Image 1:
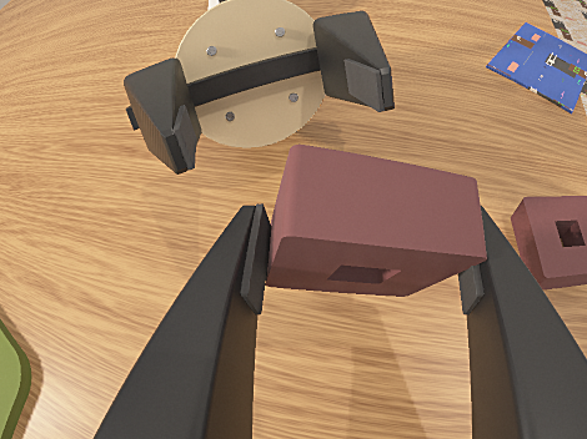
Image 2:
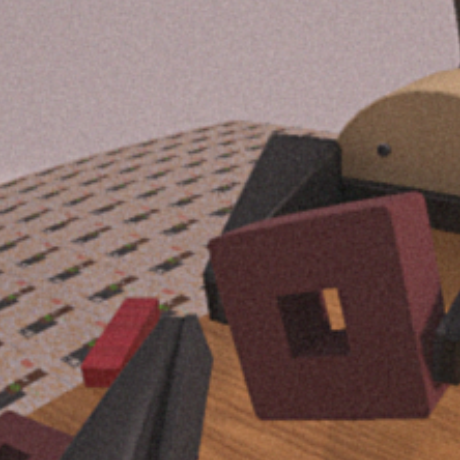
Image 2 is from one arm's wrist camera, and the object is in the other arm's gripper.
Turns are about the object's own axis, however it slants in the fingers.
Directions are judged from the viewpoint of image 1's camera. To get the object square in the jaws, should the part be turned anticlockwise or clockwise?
anticlockwise

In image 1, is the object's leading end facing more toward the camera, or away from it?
away
